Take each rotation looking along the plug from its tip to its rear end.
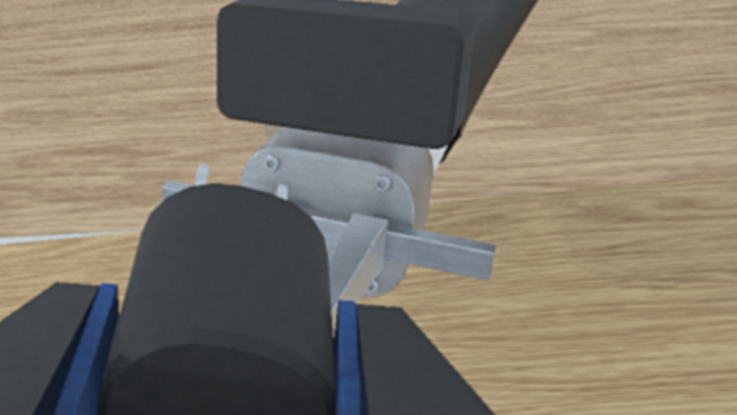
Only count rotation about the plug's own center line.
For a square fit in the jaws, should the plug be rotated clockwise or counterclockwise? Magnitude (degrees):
13 degrees clockwise
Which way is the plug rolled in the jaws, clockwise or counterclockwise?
counterclockwise
